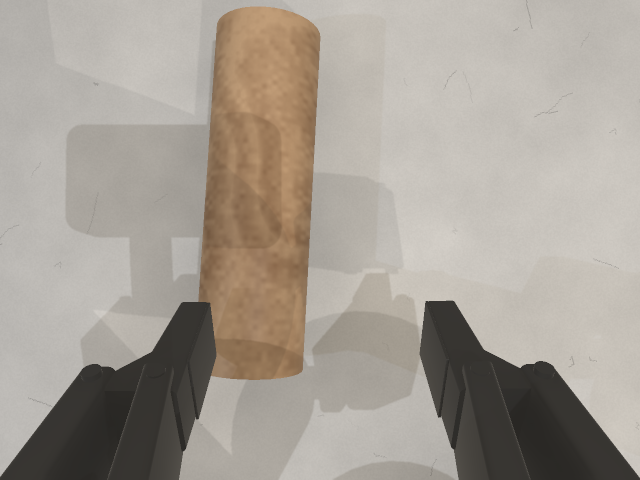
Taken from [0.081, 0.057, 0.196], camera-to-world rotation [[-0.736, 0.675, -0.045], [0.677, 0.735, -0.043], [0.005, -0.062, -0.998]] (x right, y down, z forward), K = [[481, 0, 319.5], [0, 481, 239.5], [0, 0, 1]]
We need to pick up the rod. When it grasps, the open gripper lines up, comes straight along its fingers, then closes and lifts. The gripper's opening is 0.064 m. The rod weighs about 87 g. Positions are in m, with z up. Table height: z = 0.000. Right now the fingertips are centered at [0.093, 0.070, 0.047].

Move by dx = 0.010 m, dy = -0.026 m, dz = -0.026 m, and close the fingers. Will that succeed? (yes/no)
yes

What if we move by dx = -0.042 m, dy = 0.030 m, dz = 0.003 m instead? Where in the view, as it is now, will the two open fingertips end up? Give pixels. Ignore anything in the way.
[383, 310] and [594, 308]

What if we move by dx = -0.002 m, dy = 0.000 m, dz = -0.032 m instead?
[236, 314] and [408, 313]

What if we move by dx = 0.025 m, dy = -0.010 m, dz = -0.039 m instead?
[168, 341] and [334, 340]

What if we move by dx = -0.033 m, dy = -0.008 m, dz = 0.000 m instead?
[276, 239] and [482, 238]

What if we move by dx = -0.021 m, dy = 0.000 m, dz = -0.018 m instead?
[269, 281] and [454, 280]
